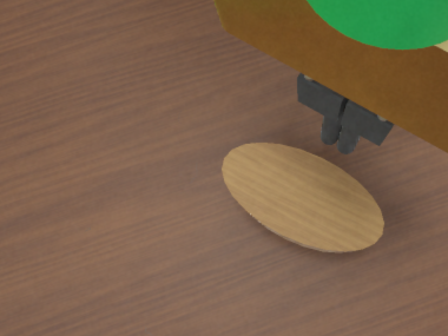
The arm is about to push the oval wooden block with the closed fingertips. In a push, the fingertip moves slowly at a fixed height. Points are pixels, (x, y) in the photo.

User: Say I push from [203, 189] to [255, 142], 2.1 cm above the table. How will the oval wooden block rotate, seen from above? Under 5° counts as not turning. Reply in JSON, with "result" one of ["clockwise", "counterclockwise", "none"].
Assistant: {"result": "clockwise"}
